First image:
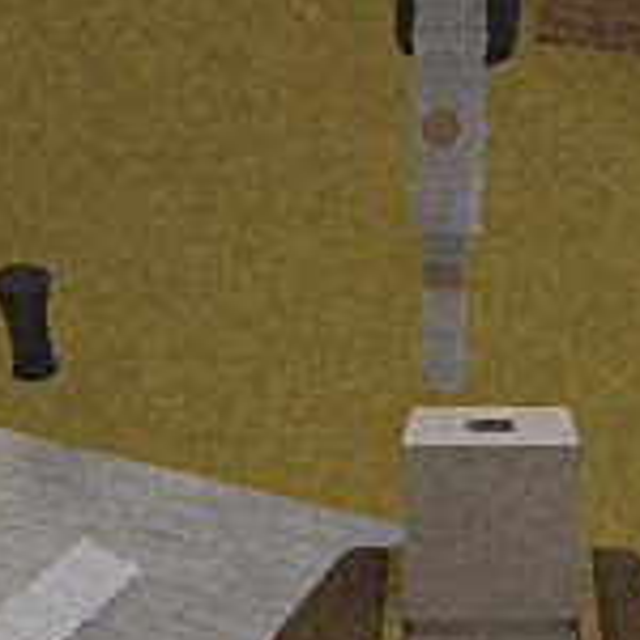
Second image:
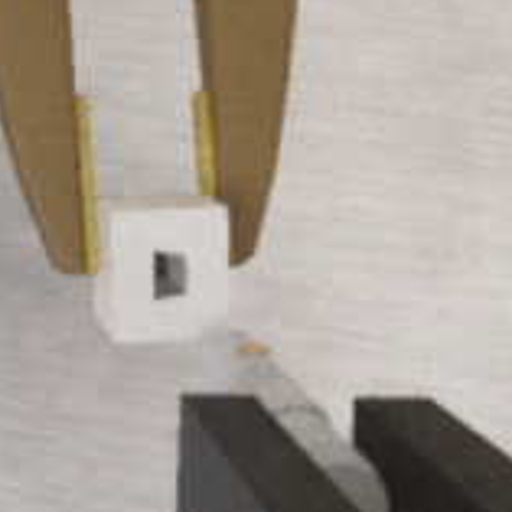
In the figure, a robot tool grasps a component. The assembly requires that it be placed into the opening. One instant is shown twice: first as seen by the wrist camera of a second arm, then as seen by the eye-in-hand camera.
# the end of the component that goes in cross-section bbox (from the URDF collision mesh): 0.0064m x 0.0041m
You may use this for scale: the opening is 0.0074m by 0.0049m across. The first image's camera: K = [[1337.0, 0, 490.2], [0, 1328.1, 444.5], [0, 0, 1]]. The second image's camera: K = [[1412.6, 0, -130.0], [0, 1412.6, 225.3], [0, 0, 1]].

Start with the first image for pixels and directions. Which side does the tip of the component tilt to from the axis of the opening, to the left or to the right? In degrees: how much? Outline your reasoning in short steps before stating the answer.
Tip at [442, 383]
30 mm back along its center line: [448, 103]
If it were straight, that would be at [439, 102]
The difference has a component of 8.7 px to the right
At about 9.55 px/mm, that's 8.7 / 9.55 = 0.9 mm
Its tail end leans asin(0.9 / 30) = 2° that way, so its tip points to the left
Final answer: left, 2°

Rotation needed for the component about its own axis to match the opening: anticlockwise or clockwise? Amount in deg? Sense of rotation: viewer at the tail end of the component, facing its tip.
anticlockwise, 3°

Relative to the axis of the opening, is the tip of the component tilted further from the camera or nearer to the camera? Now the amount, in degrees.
nearer, 1°

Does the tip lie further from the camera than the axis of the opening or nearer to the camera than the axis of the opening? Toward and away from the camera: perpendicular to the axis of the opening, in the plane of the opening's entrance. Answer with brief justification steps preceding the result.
The first image: tip at [442, 383], opening at [490, 424]
The second image: tip at [212, 349], opening at [170, 275]
Let g be the gap along the axis, d the offset away from the first image's camera, and s the offset to the right in the first image
s ≈ -5.1 mm
In the first image it looks 4.5 mm out along the axis: 0.98 g + 0.2 d = 4.5
In the second image it looks 4.1 mm across the axis (down is positive): 0.71 d + 0.71 s = 4.1
Solving: g = 2.4 mm, d = 10.9 mm
Final answer: further
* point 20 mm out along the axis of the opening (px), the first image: [490, 227]
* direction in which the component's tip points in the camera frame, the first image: [-0.03, 0.98, 0.20]
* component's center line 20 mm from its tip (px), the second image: [239, 385]
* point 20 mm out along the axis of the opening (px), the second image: [197, 299]
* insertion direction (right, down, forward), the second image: [0.03, -0.12, 0.99]
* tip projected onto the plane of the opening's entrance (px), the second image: [208, 346]
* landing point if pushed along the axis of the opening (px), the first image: [442, 405]
